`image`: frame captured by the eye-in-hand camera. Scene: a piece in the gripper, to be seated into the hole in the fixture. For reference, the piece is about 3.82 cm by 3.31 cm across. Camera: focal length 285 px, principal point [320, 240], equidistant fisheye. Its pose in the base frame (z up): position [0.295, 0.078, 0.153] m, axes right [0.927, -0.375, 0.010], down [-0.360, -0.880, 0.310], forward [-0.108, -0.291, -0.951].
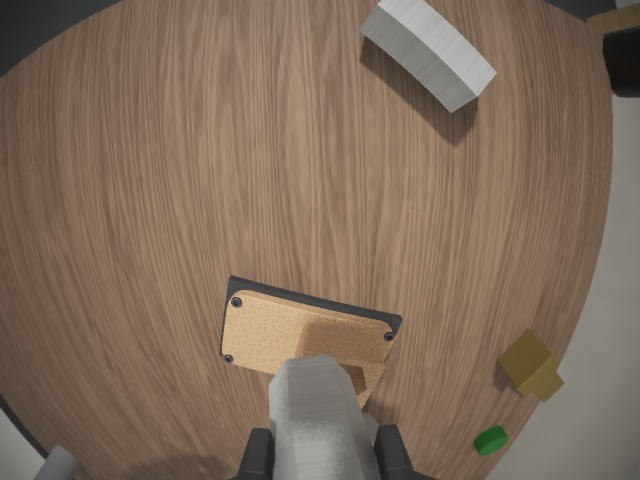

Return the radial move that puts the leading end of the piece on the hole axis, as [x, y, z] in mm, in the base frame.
[4.5, -24.6, 0.0]

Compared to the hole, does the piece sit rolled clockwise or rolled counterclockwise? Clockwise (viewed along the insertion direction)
counterclockwise

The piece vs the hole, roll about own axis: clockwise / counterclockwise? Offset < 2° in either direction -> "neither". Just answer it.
counterclockwise

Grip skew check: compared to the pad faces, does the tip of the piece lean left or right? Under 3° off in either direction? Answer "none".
left

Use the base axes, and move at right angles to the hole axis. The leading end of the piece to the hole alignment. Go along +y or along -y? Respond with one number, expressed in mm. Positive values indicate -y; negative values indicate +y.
24.6

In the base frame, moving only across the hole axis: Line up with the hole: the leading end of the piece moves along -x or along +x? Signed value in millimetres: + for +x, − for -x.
4.5

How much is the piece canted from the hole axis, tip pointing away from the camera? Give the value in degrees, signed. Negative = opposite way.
-2.9

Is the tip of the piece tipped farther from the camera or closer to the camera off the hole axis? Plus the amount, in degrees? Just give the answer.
2.9° closer

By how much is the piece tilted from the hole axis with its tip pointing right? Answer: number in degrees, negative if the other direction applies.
-7.8

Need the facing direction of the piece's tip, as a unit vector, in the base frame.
[-0.11, 0.09, -0.99]

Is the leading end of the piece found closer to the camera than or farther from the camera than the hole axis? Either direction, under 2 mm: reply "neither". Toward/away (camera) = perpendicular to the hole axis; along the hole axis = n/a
closer

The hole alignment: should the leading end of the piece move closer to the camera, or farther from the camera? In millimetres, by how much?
21.5 mm farther

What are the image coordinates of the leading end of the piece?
[309, 381]

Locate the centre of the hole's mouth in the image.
[335, 384]

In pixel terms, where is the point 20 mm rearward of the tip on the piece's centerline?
[315, 415]

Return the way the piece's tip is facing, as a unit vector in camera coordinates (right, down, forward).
[-0.15, -0.35, 0.93]

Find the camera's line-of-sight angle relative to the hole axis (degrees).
47.4

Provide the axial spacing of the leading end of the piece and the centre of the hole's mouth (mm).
17.1

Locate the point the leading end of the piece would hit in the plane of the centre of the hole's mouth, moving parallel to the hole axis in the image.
[310, 357]
